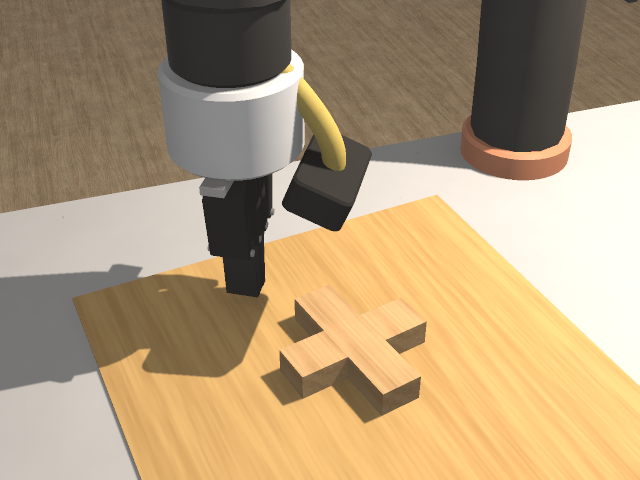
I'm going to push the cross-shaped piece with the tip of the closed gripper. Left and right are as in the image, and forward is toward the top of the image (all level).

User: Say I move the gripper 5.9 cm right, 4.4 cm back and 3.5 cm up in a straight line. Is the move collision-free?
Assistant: Yes.
